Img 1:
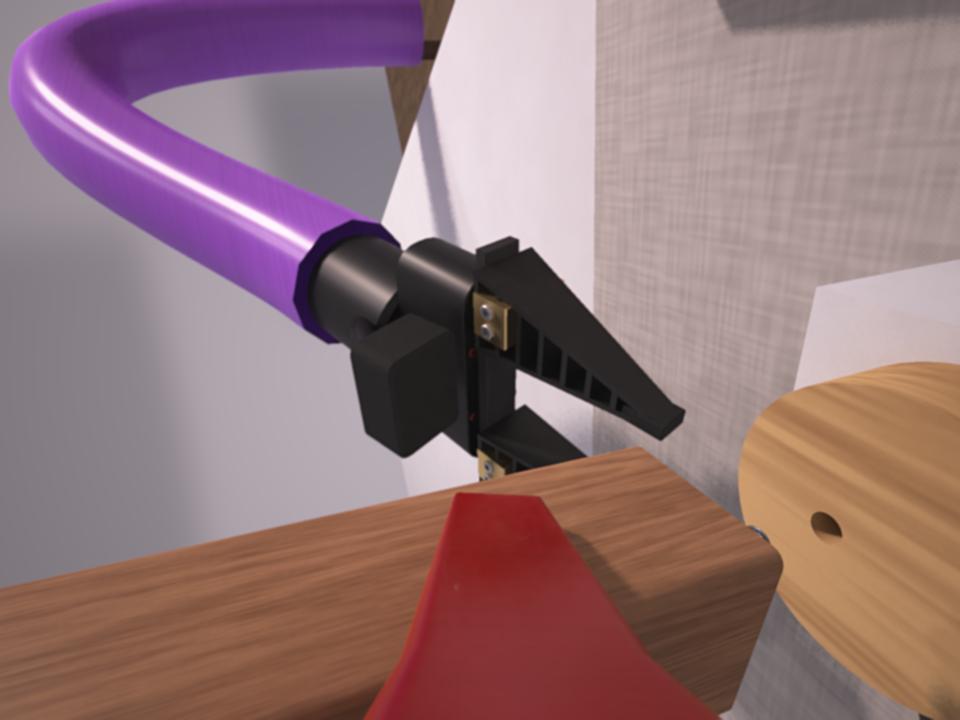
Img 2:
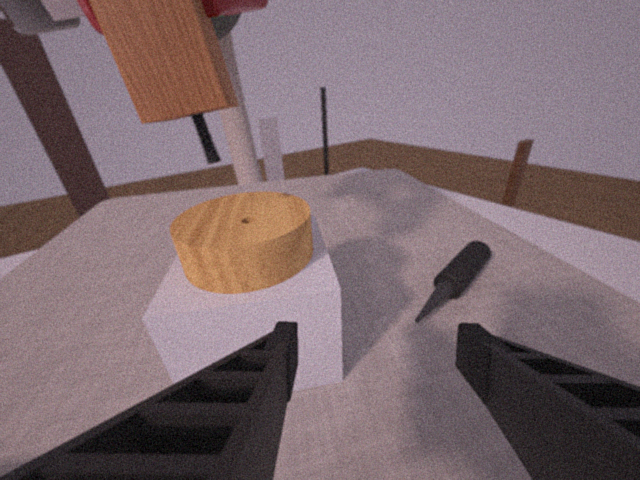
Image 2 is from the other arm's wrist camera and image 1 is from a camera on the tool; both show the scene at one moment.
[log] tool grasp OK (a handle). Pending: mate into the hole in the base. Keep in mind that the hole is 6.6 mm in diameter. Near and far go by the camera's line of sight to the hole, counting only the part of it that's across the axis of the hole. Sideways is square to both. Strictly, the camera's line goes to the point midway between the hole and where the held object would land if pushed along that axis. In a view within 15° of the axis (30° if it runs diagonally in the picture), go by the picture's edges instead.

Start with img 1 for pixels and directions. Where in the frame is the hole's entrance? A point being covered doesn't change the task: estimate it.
(826, 528)
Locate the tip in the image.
(756, 542)
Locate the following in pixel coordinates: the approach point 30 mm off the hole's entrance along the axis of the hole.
(703, 575)
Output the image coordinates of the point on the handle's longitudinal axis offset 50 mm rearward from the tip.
(490, 626)
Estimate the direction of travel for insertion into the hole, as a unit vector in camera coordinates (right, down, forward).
[0.94, -0.19, 0.30]
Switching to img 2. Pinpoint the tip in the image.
(214, 162)
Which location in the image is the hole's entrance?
(248, 220)
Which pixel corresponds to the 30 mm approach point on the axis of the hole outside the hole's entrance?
(234, 147)
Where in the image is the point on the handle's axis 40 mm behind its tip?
(169, 41)
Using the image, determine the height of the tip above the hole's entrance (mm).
24.1 mm
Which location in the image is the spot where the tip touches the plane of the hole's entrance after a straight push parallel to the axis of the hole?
(227, 218)
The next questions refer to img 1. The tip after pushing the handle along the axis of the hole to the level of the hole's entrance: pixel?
(859, 504)
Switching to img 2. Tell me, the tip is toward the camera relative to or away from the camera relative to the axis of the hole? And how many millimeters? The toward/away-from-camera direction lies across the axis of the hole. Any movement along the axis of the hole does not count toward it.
Away, 5.9 mm
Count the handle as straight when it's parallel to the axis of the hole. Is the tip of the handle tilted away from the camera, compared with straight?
No
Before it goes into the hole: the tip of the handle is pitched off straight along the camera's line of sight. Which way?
Toward the lens
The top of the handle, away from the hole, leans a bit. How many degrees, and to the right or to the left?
8° to the left
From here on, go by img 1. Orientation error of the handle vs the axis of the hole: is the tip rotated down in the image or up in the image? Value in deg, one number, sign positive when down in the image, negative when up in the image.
2
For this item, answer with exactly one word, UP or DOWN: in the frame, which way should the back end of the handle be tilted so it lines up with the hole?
DOWN
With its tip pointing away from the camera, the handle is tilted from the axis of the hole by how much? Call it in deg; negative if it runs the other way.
9
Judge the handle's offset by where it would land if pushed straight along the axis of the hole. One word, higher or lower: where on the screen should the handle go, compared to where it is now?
lower
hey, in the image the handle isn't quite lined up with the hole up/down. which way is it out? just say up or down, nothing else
up
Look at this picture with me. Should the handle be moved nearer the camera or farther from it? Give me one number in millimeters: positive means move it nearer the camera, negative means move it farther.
-10.0 mm
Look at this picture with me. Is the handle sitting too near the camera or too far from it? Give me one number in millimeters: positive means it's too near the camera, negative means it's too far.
+10.0 mm
